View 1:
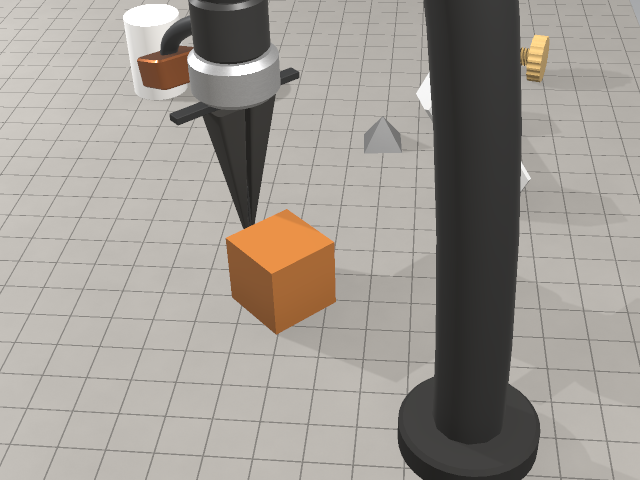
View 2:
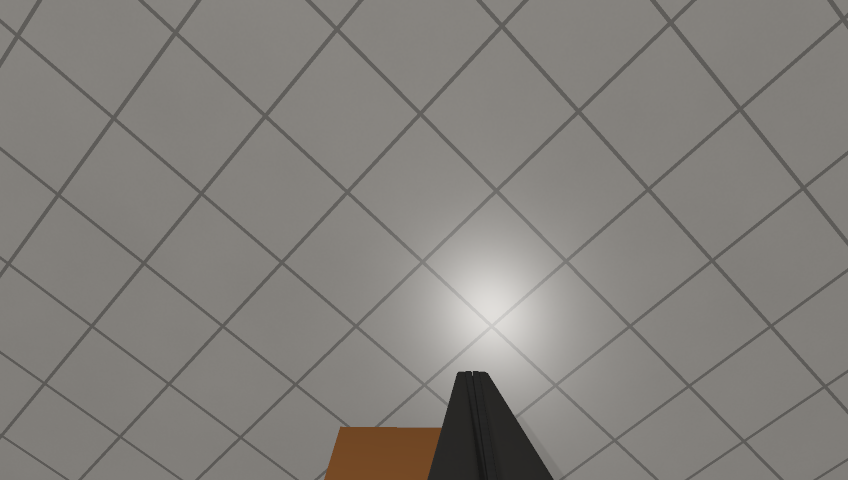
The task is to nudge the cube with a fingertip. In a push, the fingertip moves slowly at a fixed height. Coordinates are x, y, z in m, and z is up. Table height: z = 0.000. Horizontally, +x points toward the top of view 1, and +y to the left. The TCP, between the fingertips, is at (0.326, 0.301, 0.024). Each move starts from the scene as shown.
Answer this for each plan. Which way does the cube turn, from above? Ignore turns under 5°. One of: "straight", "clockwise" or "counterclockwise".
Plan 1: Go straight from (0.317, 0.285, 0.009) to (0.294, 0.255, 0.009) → clockwise
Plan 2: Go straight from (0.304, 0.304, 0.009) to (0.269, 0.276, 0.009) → straight
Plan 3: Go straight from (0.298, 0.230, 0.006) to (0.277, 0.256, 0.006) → straight
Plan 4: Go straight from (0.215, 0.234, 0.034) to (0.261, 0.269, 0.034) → straight
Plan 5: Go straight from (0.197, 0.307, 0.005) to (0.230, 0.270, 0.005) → counterclockwise
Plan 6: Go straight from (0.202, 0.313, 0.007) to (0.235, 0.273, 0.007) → counterclockwise
